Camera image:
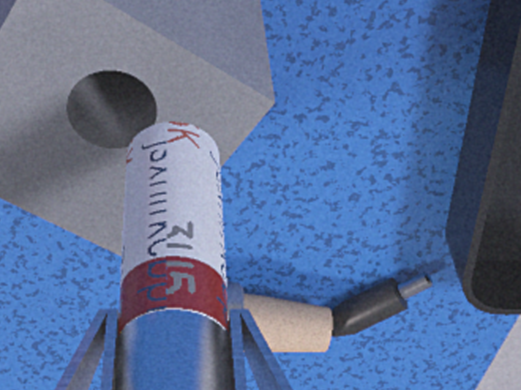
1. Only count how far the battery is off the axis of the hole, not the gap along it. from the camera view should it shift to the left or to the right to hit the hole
to the left
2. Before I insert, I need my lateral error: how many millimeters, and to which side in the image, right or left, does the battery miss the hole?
13.1 mm, right
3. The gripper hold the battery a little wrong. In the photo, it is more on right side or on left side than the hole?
Right side
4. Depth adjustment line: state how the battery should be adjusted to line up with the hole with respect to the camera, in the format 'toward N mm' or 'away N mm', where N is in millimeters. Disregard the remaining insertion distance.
away 5.4 mm
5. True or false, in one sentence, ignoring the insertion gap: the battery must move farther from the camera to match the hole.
True, it must move farther from the camera.
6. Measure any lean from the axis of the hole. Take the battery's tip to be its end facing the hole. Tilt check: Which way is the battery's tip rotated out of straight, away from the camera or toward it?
The tip is rotated 4° toward the camera.
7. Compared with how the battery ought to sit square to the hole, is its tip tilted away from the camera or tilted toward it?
Toward it
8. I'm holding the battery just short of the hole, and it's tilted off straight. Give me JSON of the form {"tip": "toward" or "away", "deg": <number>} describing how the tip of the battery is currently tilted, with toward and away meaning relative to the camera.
{"tip": "toward", "deg": 4}
